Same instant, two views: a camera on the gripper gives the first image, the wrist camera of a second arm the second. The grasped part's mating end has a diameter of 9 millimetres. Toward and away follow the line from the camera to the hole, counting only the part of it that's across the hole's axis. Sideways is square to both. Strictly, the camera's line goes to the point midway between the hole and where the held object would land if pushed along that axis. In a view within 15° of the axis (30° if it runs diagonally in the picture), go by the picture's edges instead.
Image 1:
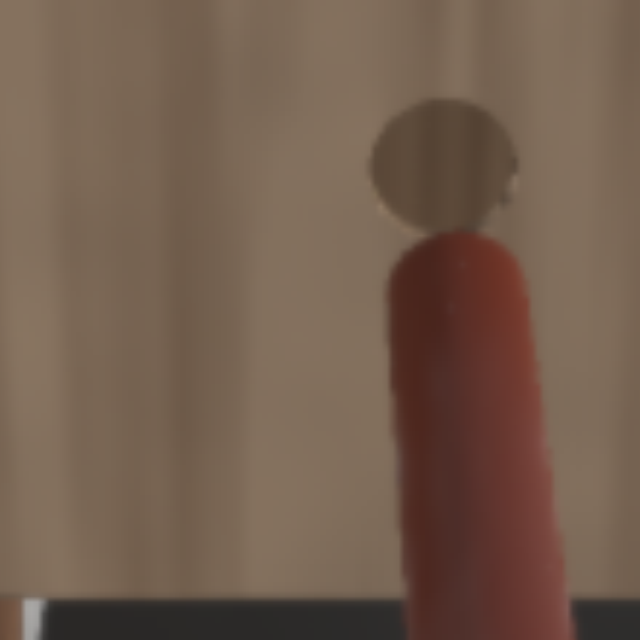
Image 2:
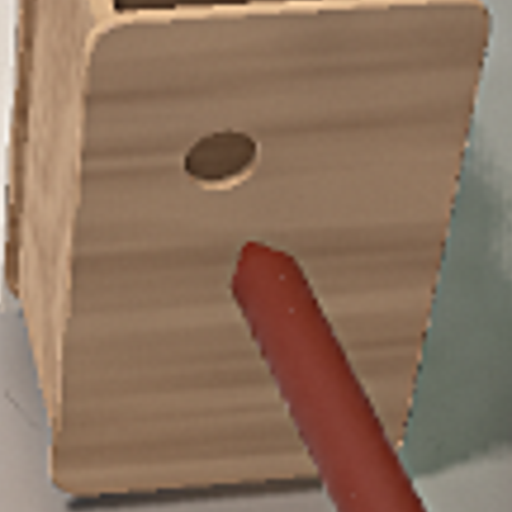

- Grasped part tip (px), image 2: (250, 248)
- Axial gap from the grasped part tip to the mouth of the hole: 16 mm
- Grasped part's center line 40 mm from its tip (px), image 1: (486, 602)
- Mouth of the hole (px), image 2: (221, 160)
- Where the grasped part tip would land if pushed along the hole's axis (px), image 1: (442, 163)
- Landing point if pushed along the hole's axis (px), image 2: (217, 161)
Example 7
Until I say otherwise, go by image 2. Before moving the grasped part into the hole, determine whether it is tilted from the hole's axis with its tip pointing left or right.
Left
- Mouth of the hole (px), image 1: (443, 170)
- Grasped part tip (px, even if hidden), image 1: (451, 255)
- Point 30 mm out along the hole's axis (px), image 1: (462, 354)
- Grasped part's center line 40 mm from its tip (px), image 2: (377, 505)
